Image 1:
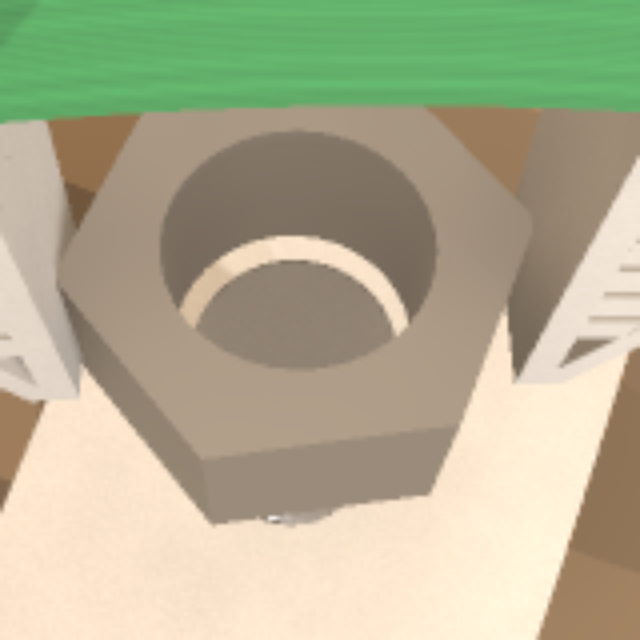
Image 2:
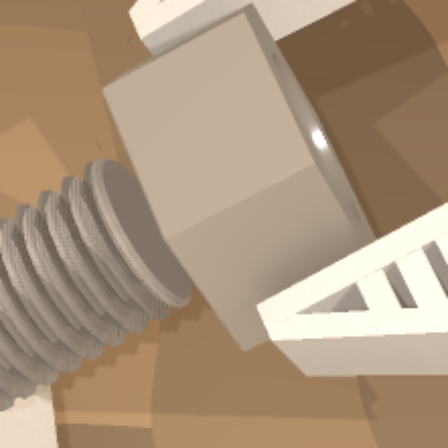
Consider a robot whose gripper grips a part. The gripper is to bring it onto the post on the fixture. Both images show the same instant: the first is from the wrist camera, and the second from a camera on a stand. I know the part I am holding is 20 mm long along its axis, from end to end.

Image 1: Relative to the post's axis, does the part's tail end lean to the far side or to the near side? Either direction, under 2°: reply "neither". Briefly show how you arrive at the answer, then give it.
Leading end at (293, 338)
20 mm back along its center line: (298, 245)
If it were straight, that would be at (295, 264)
The difference has a component of 19.5 px to the far side
At about 10.11 px/mm, that's 19.5 / 10.11 = 1.9 mm
Its tail end leans asin(1.9 / 20) = 5° that way, so its leading end points to the near side
Final answer: far side
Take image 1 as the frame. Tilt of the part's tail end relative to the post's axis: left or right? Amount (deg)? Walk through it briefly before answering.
Leading end at (293, 338)
20 mm back along its center line: (298, 245)
If it were straight, that would be at (295, 264)
The difference has a component of 2.4 px right
At about 11.17 px/mm, that's 2.4 / 11.17 = 0.2 mm
Its tail end leans asin(0.2 / 20) = 1° that way, so its leading end points left
Final answer: 1° right
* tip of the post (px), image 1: (294, 353)
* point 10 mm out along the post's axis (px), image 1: (295, 322)
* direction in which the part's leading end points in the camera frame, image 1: [-0.08, 0.21, 0.97]
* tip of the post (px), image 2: (148, 228)
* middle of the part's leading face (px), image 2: (180, 206)
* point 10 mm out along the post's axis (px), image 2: (209, 191)
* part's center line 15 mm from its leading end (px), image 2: (279, 155)
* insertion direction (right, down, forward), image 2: [-0.82, 0.49, 0.29]
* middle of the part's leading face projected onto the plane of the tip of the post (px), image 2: (147, 226)
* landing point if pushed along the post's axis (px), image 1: (292, 354)
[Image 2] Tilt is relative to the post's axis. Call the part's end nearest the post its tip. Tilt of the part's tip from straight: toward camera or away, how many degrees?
Toward, 4°
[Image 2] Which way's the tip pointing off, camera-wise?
Toward the camera.
